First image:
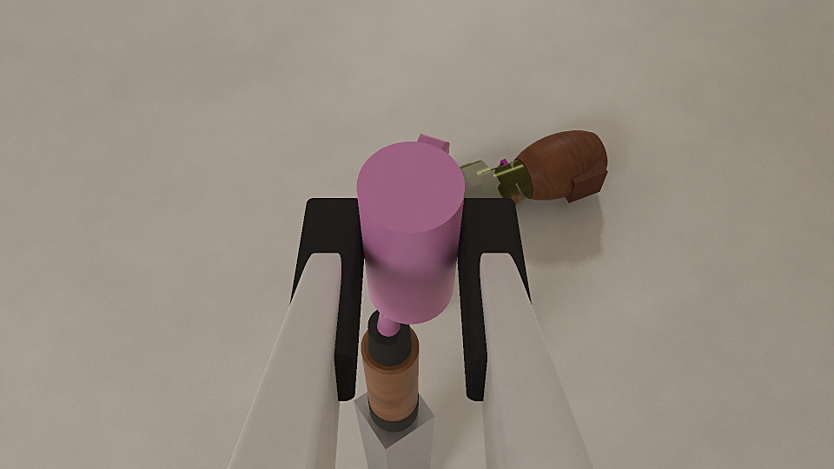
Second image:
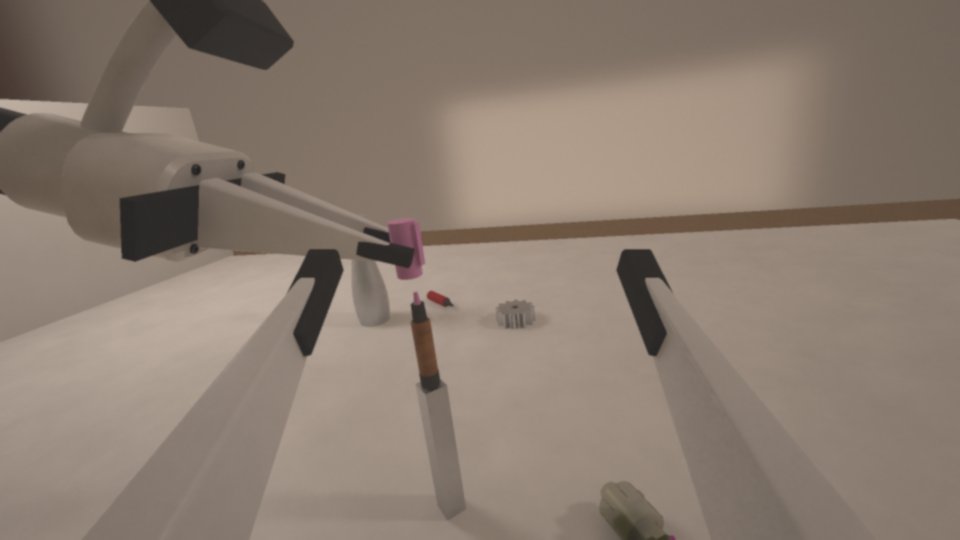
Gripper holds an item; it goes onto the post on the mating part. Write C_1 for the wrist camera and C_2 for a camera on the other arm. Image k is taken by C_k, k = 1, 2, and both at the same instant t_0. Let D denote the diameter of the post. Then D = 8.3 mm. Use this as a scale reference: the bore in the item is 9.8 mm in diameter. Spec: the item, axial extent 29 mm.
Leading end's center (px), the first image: (410, 285)
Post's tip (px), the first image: (387, 310)
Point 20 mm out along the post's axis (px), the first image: (384, 256)
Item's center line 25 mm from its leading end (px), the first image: (410, 202)
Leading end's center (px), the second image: (410, 275)
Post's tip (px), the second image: (415, 292)
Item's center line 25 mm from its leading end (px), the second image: (402, 228)
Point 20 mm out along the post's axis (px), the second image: (409, 256)
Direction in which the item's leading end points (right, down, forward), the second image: [0.11, 0.95, 0.31]
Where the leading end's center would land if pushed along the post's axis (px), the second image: (413, 295)
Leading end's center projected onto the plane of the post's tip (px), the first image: (410, 312)
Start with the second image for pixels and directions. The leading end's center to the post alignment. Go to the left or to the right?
Right
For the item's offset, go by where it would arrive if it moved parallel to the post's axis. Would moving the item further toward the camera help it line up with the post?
No
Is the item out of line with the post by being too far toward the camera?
Yes
